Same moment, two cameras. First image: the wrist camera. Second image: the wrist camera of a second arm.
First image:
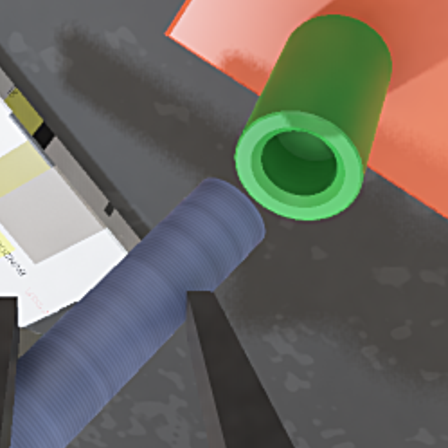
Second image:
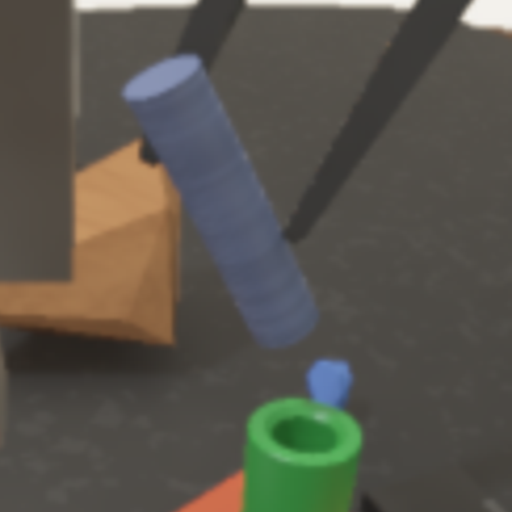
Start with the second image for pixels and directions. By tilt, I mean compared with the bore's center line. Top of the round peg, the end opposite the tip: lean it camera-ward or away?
Away
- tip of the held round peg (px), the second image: [285, 323]
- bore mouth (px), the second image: [305, 429]
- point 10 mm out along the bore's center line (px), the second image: [311, 382]
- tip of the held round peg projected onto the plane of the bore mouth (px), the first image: [260, 145]
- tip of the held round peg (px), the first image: [231, 210]
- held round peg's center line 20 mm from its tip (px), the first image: [144, 299]
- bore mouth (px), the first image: [297, 168]
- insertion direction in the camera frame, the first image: [0.37, -0.46, 0.80]
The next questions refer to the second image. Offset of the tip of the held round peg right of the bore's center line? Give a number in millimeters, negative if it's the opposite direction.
-5.9
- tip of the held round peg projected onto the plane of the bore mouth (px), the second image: [275, 413]
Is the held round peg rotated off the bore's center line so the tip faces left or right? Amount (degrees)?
25 deg right
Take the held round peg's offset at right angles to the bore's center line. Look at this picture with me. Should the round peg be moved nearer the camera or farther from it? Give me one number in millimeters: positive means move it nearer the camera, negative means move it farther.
+3.8 mm
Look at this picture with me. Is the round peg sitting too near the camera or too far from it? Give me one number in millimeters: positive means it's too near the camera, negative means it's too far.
-3.8 mm
